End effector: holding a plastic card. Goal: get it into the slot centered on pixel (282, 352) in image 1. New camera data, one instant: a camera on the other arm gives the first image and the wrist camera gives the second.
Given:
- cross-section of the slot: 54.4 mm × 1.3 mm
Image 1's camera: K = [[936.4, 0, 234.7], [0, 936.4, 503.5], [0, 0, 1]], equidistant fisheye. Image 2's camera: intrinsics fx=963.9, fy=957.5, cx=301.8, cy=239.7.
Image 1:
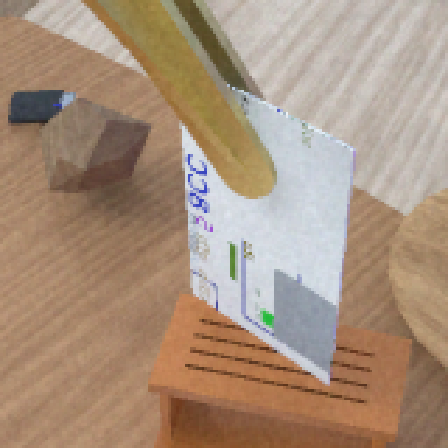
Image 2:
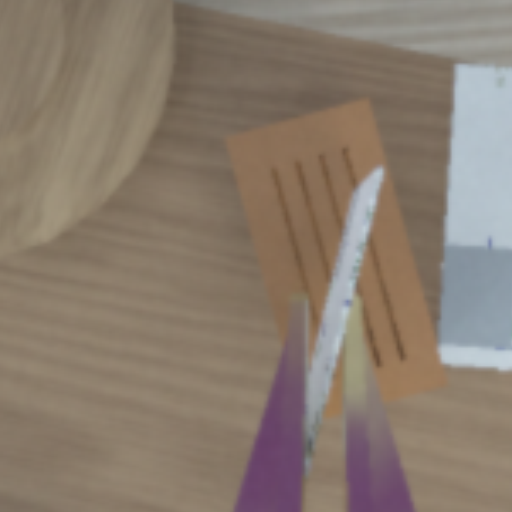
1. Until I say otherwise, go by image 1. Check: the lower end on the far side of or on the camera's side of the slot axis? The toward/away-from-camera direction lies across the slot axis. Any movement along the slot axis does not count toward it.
Far side
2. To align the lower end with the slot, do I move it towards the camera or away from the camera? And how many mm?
Towards, 2.4 mm
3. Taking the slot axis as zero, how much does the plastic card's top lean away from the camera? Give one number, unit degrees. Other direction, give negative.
0
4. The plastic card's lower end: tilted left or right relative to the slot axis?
Right
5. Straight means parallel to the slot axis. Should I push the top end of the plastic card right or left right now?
Right
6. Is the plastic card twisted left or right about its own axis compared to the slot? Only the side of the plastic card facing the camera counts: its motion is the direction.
Left
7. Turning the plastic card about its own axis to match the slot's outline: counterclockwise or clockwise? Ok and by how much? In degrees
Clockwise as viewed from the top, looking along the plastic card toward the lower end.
Counterclockwise, 29°
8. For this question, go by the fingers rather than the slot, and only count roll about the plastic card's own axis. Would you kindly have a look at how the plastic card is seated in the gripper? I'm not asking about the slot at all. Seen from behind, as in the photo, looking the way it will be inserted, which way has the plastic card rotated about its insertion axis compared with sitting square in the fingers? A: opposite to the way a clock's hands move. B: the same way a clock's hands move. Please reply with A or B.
B
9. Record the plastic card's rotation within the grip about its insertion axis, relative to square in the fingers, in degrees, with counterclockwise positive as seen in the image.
-14°
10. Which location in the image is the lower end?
(259, 337)
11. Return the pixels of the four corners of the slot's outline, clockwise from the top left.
(198, 334), (368, 368), (367, 371), (197, 337)
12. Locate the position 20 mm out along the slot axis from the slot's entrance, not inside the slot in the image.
(287, 308)
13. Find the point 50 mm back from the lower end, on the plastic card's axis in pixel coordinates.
(260, 213)
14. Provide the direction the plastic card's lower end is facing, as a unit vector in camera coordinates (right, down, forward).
[0.01, 0.50, 0.87]
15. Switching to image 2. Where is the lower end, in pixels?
(329, 298)
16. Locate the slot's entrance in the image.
(326, 266)
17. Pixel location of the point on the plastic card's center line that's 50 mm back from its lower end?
(333, 317)
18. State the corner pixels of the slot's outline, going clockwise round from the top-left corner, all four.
(295, 165), (300, 164), (357, 368), (352, 370)
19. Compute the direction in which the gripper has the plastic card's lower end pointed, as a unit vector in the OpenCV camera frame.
[0.01, -0.01, 1.00]
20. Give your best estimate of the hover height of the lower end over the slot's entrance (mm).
3.3 mm
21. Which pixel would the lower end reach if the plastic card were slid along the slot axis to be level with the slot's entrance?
(329, 298)
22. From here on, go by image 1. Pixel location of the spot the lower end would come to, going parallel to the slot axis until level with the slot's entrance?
(258, 344)
